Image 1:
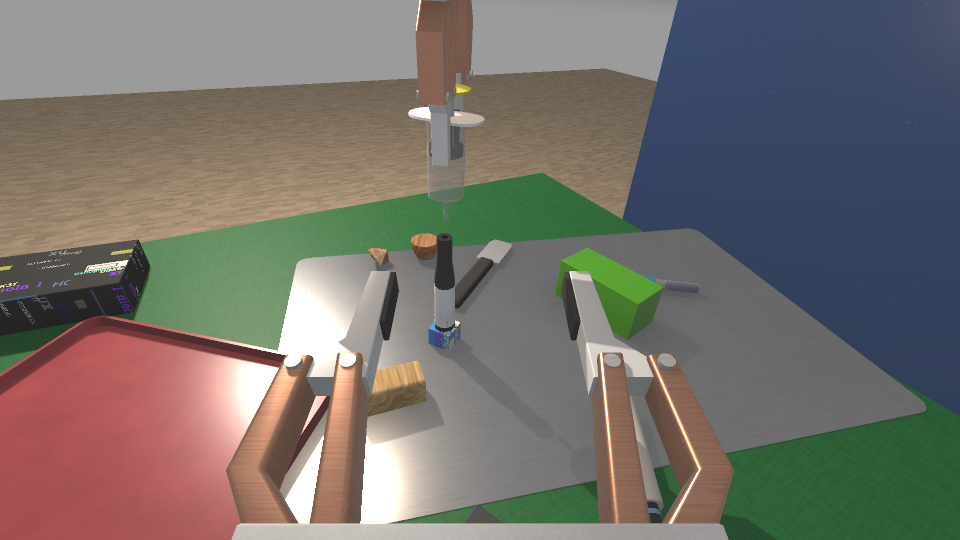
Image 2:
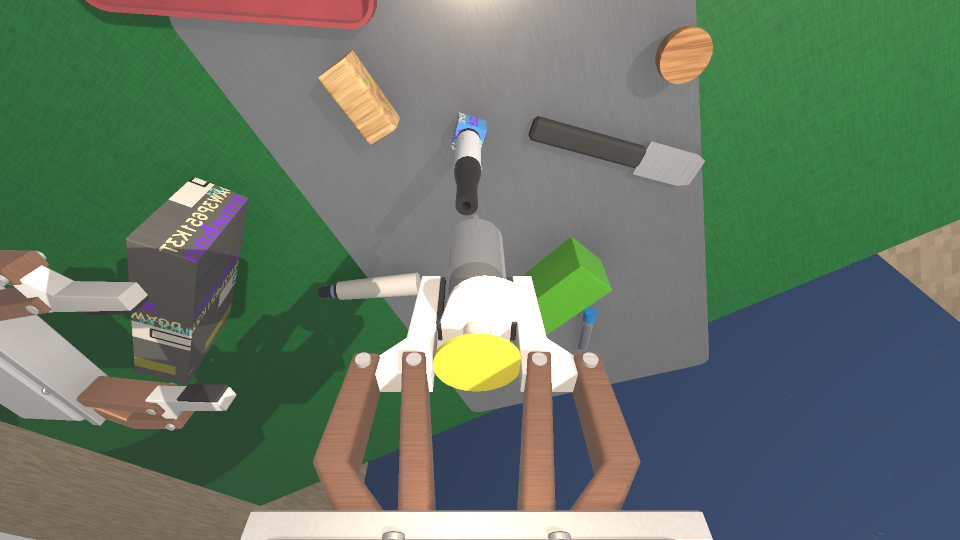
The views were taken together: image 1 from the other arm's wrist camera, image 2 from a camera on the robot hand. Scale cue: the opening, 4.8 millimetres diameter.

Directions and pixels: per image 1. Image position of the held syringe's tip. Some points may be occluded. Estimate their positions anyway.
(445, 220)
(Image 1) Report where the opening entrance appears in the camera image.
(444, 237)
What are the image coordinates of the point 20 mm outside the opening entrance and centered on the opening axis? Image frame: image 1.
(444, 210)
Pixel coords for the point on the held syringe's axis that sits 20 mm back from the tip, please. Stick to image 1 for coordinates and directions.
(446, 192)
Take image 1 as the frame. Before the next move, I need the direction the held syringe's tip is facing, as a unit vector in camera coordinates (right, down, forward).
[-0.05, 0.83, 0.55]
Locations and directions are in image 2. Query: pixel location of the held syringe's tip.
(475, 217)
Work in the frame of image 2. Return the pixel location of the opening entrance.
(466, 205)
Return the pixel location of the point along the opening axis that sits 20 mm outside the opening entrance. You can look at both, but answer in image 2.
(465, 229)
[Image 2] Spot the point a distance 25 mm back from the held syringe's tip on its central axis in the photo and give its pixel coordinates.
(475, 250)
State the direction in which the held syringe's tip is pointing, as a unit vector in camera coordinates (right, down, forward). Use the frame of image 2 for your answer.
[-0.01, -0.66, 0.75]
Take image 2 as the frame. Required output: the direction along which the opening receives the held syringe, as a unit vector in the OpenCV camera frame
[0.00, -0.66, 0.75]
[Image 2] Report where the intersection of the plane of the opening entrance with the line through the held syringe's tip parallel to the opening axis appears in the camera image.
(475, 205)
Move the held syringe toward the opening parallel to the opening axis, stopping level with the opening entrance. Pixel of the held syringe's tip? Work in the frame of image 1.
(445, 234)
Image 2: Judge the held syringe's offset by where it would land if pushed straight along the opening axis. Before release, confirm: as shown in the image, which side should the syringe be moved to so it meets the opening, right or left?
Left
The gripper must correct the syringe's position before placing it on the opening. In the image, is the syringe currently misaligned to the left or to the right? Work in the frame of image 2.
To the right
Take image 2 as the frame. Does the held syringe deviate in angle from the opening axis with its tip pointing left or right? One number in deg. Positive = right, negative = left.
-0.4
